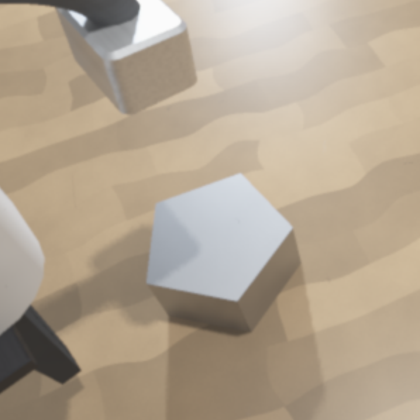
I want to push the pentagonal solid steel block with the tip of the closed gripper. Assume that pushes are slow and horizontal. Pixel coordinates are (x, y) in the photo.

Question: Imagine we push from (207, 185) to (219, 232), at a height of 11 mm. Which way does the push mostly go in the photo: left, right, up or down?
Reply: down

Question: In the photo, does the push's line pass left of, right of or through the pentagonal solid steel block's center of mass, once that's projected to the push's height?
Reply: Through it

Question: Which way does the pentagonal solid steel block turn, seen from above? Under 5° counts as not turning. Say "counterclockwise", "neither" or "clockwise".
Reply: neither
